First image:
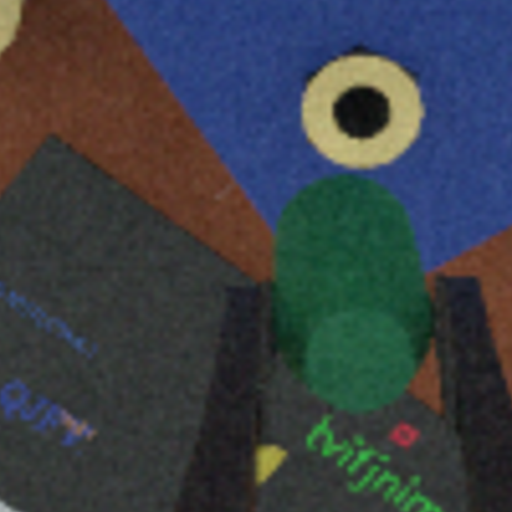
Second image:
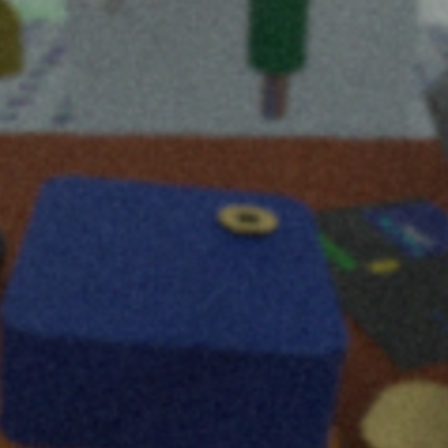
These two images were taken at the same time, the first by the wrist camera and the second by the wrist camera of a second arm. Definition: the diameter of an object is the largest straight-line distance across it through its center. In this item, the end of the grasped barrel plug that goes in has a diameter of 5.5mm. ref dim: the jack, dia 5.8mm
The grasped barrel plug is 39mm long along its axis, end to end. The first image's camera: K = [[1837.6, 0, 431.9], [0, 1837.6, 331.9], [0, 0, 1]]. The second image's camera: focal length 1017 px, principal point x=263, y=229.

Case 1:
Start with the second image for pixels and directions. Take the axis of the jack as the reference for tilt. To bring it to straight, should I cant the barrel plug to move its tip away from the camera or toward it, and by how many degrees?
Tip toward the camera, 8°
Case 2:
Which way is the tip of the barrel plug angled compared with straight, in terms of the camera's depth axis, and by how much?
Away from the camera, 8°
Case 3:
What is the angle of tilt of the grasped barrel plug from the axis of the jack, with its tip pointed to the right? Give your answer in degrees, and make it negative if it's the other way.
5
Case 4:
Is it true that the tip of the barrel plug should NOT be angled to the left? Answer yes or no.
no
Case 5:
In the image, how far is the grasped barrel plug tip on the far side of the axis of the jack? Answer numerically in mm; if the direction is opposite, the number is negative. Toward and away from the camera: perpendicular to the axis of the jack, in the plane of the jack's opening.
-1
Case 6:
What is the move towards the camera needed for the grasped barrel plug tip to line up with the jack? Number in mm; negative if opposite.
-1
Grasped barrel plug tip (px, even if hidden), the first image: x=339, y=206
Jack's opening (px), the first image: x=362, y=112
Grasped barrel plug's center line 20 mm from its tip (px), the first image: x=348, y=275
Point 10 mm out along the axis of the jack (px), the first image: x=364, y=151
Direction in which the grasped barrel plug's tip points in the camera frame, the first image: [-0.08, -0.33, 0.94]
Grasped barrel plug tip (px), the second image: x=273, y=116
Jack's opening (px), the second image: x=248, y=218
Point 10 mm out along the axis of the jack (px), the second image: x=254, y=173
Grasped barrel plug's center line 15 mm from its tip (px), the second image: x=277, y=44
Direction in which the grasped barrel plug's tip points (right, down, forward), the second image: [-0.04, 0.86, 0.52]
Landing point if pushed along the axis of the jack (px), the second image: x=258, y=222
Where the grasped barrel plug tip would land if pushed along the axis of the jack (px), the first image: x=336, y=109
